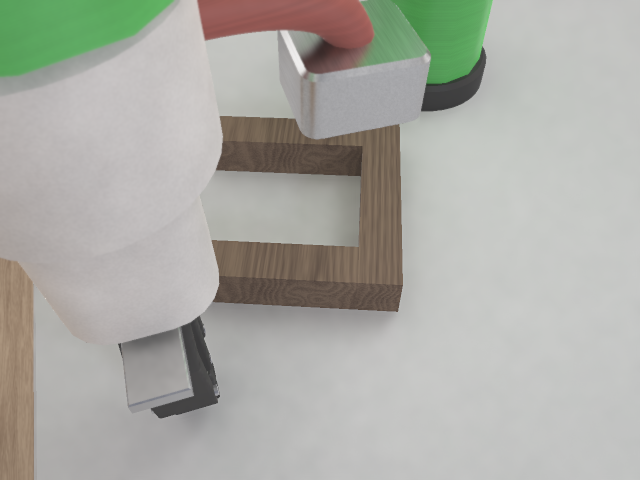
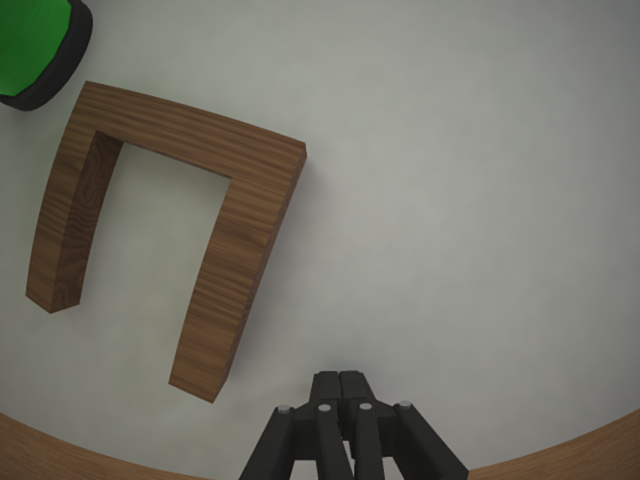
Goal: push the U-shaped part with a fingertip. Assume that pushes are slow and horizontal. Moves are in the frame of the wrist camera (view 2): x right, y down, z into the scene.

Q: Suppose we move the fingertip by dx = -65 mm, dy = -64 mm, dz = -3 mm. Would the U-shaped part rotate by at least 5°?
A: No.

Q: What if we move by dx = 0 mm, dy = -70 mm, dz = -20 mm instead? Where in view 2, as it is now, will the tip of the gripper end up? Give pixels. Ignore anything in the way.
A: [343, 250]

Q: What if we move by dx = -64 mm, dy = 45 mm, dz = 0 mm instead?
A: [219, 455]

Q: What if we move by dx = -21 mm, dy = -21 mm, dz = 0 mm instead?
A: [293, 352]

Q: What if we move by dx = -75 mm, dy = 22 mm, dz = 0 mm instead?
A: [195, 420]
